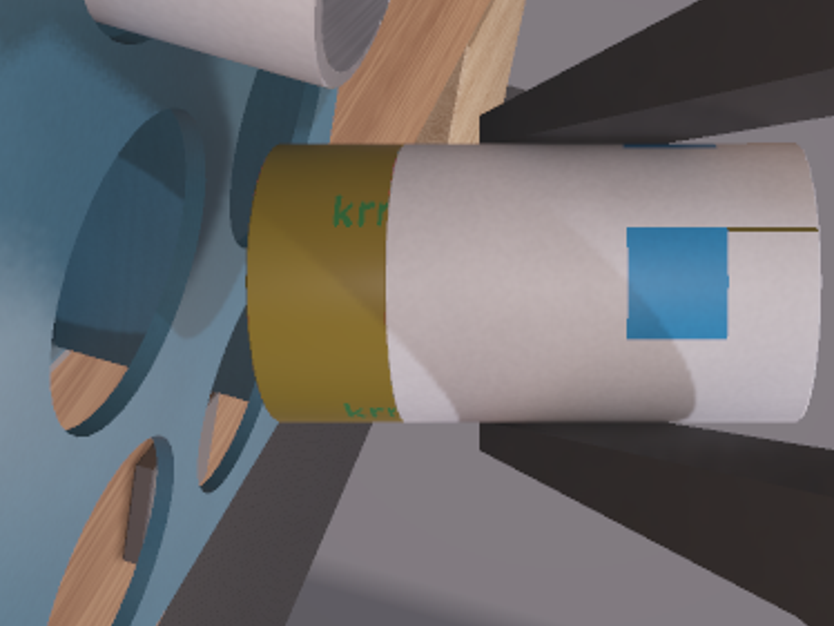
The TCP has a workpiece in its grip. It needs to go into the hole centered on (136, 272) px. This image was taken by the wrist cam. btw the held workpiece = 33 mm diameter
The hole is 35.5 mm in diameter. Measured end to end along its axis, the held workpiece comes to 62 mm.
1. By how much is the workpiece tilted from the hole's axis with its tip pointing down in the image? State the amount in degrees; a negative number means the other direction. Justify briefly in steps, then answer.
Tip at (281, 282)
50 mm back along its center line: (702, 282)
If it were straight, that would be at (685, 398)
The difference has a component of 115.4 px up in the image
At about 8.39 px/mm, that's 115.4 / 8.39 = 13.8 mm
Its rear end leans asin(13.8 / 50) = 16° that way, so its tip points down in the image
So: 16
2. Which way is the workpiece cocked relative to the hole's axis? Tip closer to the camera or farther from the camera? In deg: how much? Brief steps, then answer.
If it were straight, the workpiece would be seen about 77° from end-on
It's seen about 76° from end-on
Its rear end leans 77 - 76 = 1° closer to the camera, so its tip points farther from the camera
So: farther, 1°
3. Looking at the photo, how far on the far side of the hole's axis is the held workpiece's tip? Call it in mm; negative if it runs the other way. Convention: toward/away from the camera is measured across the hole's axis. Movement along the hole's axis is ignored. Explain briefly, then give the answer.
Tip at (281, 282), hole at (136, 272)
Gap along the axis ≈ 10.8 mm
Pushed straight in, it lands at (194, 257)
Its miss has a component of 50.6 px farther from the camera
Scale that way ≈ 2.88 px/mm
Offset = 50.6 / 2.88 = 17.6 mm
So: 17.6
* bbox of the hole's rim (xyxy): [50, 107, 205, 437]
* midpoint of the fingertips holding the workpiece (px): (536, 282)
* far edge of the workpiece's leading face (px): (312, 292)
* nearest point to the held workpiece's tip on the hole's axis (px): (236, 301)
